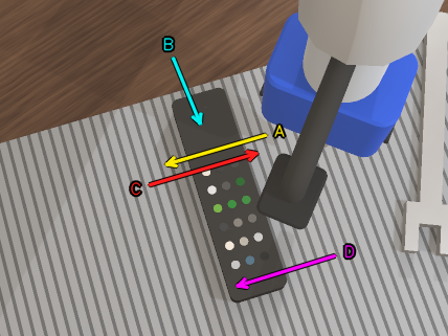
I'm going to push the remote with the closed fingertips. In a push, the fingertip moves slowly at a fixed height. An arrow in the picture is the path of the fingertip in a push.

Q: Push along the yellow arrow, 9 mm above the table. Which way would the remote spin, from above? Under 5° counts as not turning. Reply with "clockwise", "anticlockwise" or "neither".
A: anticlockwise
